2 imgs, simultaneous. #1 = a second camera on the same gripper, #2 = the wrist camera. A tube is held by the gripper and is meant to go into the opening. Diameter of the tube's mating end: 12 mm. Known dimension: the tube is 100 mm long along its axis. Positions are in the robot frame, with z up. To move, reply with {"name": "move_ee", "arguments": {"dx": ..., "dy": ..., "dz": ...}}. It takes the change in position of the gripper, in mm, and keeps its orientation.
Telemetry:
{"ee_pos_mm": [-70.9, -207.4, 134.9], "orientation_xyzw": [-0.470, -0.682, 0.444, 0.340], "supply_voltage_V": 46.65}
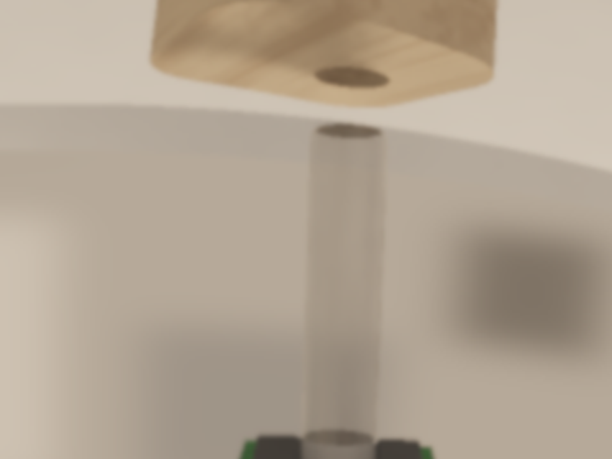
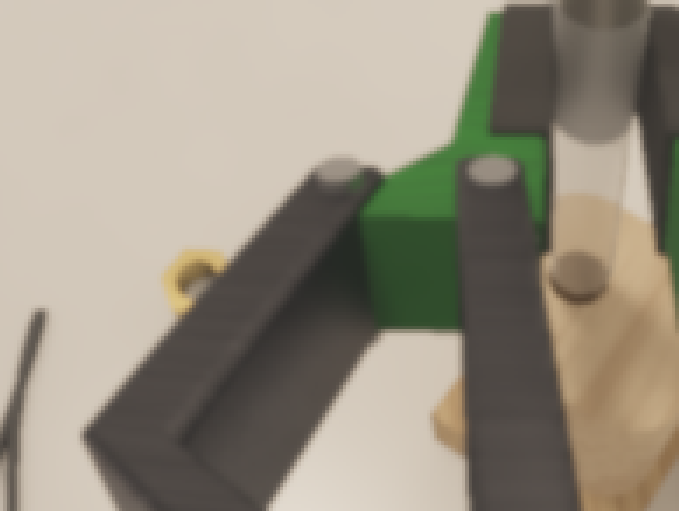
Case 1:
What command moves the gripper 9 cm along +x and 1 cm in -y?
{"name": "move_ee", "arguments": {"dx": 90.0, "dy": -10.0, "dz": 0.0}}
